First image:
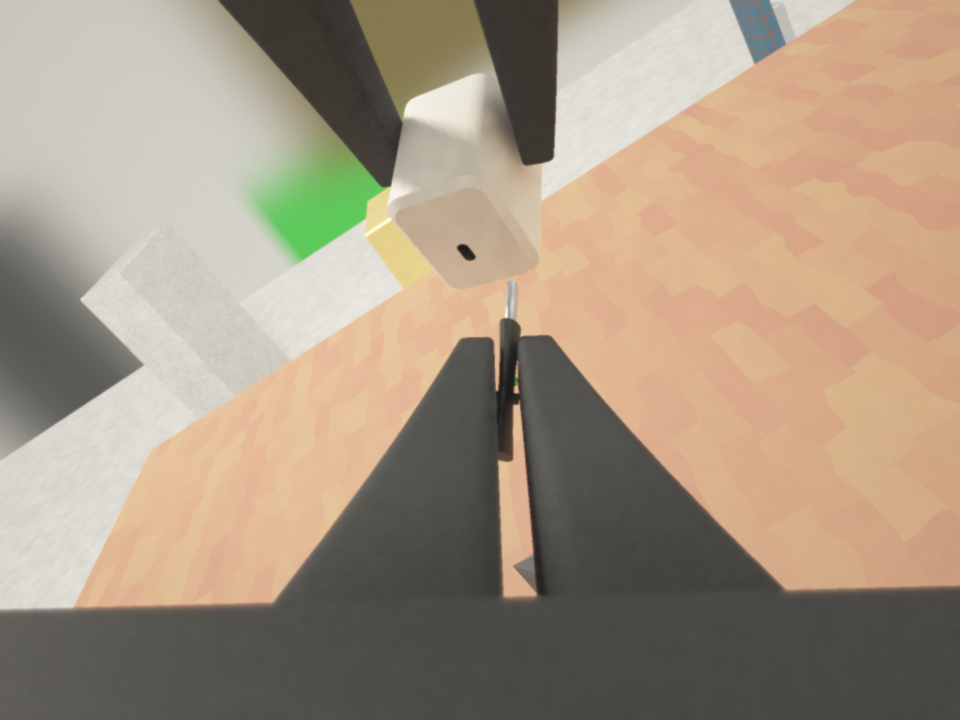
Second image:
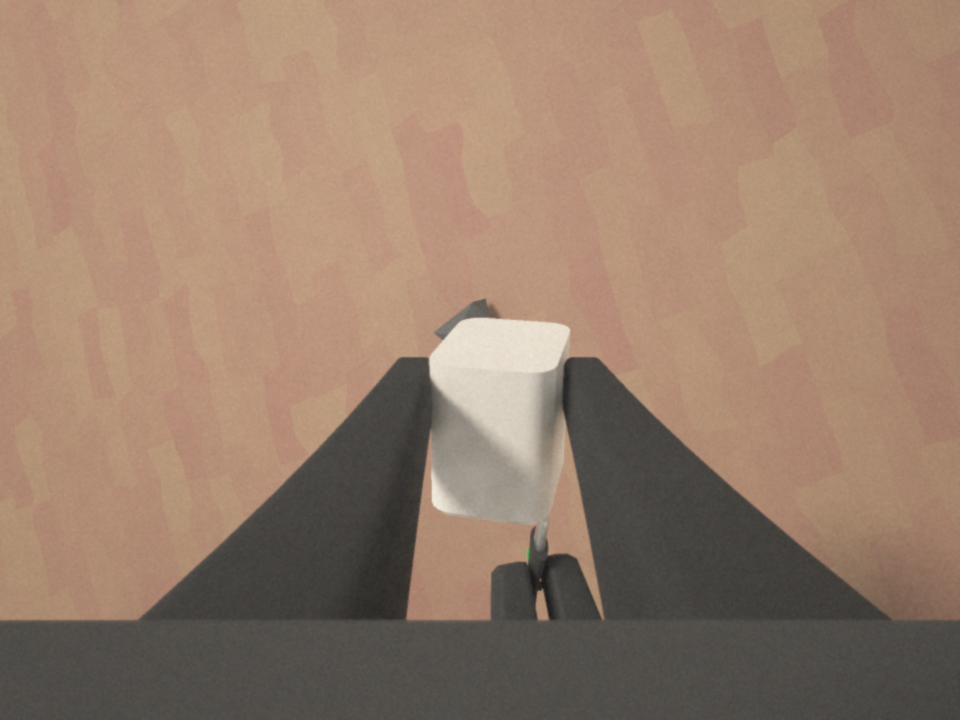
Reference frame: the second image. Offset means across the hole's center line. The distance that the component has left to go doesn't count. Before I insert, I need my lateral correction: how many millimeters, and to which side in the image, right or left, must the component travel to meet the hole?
9.8 mm, left

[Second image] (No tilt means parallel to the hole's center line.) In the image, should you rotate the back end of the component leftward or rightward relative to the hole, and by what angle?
Rightward, 5°

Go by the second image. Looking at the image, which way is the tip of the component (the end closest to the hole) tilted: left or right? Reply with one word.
right

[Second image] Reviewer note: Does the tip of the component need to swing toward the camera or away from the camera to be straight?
The tip needs to swing 14° away from the camera.

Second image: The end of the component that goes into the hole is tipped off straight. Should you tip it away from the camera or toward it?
away

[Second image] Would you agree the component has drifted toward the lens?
No

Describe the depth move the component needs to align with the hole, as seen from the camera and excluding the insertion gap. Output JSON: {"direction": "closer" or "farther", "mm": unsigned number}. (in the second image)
{"direction": "closer", "mm": 1.6}

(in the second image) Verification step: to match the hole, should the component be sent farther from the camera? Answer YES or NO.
NO
